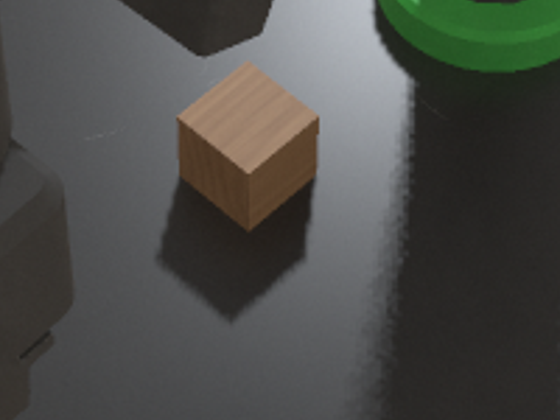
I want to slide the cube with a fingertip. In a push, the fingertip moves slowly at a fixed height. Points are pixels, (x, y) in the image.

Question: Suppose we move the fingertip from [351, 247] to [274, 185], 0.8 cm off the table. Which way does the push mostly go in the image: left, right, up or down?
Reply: left

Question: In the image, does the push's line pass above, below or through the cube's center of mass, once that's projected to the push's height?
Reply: Through it

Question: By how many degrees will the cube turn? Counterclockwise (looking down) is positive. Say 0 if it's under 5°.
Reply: 0
